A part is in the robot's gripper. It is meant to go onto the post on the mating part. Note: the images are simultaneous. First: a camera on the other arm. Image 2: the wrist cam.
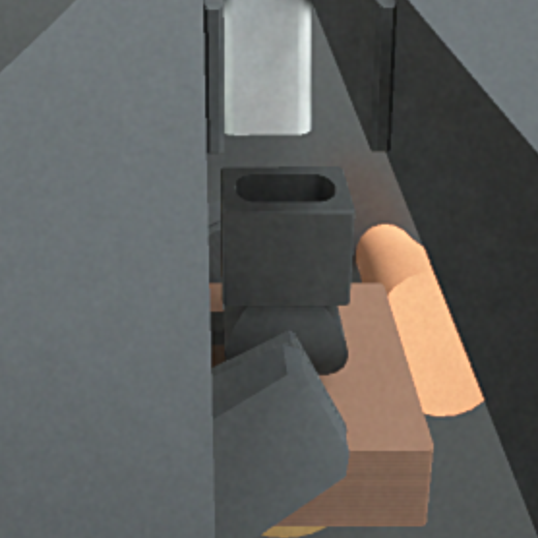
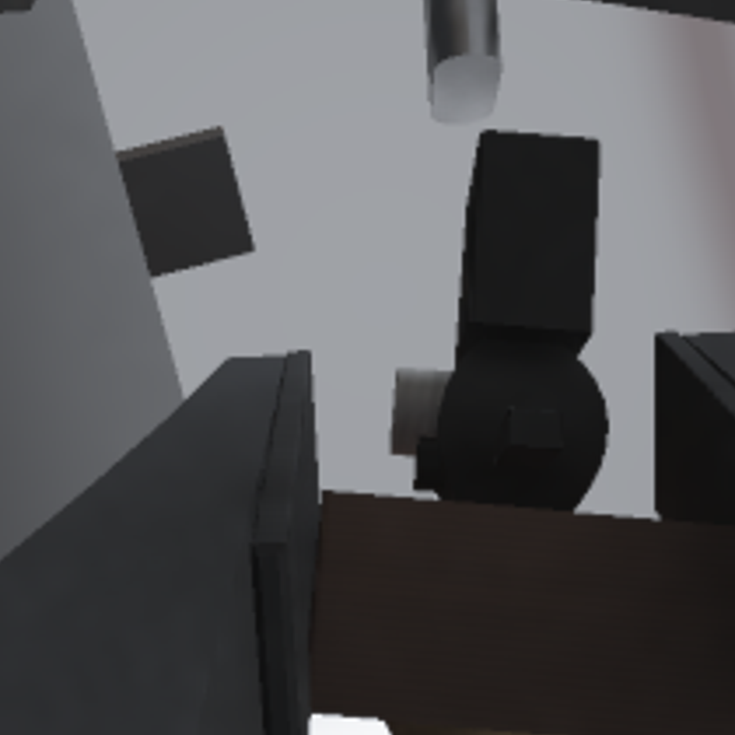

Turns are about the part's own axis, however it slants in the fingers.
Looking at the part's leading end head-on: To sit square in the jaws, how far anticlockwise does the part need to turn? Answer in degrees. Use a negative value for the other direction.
0

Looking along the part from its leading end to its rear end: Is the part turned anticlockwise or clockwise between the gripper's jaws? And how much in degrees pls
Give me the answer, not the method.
0 degrees
